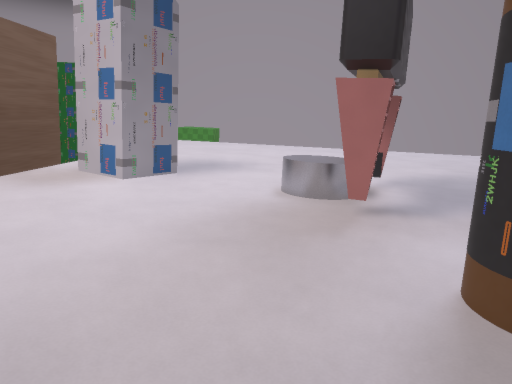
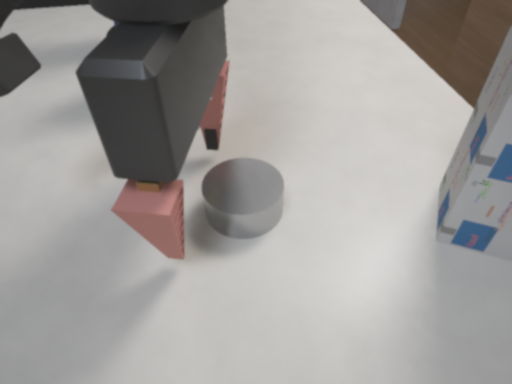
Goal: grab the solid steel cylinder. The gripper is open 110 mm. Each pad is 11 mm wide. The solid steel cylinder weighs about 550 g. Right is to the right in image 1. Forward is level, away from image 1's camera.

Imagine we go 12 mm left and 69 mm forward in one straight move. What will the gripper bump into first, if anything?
The solid steel cylinder
